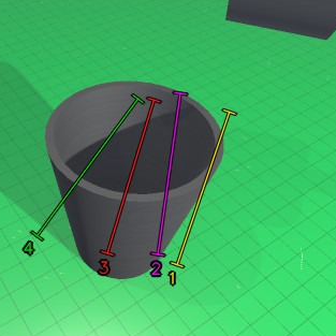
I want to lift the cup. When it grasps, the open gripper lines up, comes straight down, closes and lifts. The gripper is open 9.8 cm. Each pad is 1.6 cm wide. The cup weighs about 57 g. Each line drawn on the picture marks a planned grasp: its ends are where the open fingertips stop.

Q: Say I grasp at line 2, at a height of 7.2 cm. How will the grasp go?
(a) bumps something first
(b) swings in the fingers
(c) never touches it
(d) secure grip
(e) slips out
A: d
